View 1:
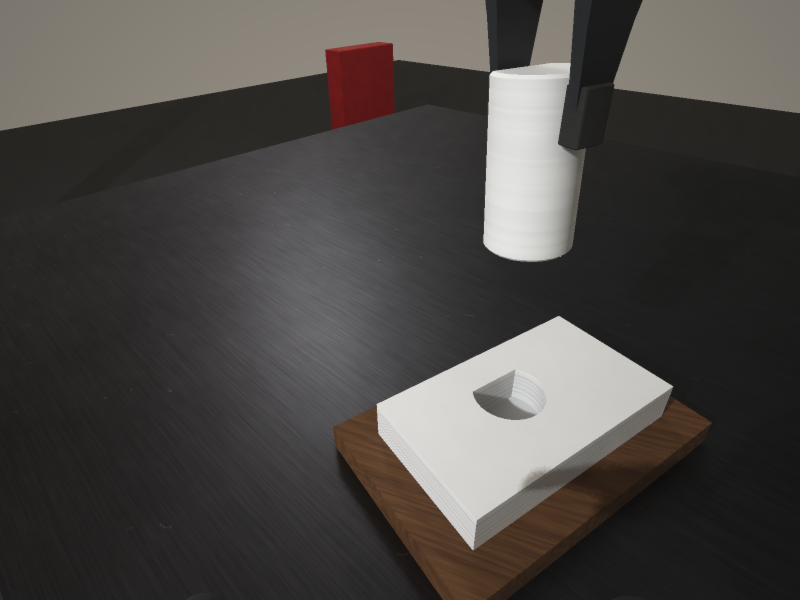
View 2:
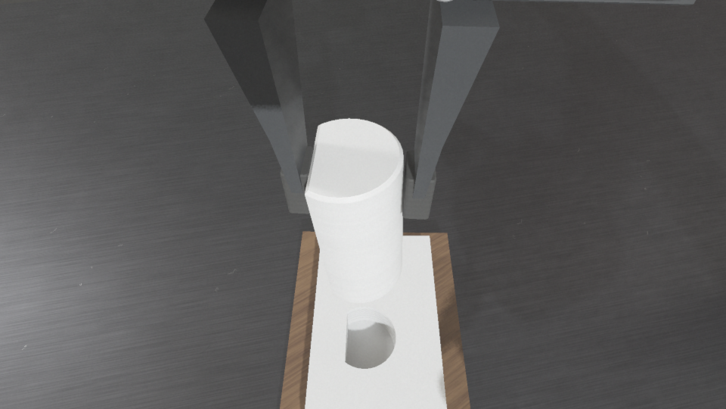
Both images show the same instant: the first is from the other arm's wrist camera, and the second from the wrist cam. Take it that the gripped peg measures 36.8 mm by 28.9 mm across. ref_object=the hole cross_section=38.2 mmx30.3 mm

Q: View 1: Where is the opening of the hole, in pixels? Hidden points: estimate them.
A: x=509, y=392
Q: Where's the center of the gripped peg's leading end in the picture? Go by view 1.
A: x=526, y=243
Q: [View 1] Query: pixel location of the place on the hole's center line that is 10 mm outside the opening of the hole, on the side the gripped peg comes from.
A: x=511, y=378
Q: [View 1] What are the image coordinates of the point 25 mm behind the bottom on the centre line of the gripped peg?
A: x=531, y=186
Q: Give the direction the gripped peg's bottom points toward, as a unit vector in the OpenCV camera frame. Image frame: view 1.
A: [0.05, 0.86, 0.51]
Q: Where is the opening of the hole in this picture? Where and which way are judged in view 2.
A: x=364, y=336
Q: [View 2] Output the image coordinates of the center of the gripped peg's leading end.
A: x=360, y=265
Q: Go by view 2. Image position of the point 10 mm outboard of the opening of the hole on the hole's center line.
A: x=364, y=330
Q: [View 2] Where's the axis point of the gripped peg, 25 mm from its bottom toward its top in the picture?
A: x=355, y=233
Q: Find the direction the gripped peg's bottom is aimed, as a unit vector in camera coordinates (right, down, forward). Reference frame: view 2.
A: [0.07, 0.62, 0.78]
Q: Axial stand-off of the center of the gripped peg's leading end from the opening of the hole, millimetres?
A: 86.2 mm
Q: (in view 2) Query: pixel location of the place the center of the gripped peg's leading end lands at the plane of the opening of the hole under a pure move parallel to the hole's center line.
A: x=361, y=337
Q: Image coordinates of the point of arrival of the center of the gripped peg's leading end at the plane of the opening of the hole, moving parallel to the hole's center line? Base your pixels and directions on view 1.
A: x=506, y=390
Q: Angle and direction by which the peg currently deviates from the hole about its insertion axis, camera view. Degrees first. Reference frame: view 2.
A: 3° clockwise
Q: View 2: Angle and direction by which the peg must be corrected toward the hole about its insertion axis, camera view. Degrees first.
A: 3° counterclockwise
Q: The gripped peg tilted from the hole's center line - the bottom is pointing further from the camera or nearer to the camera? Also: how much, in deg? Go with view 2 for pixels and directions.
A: 0°
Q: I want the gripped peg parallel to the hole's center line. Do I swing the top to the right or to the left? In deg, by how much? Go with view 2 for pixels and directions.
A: 4° right
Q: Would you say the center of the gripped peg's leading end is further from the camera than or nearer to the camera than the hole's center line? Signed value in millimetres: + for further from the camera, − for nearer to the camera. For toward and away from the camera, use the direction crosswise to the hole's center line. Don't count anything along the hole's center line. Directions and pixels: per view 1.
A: 0.7
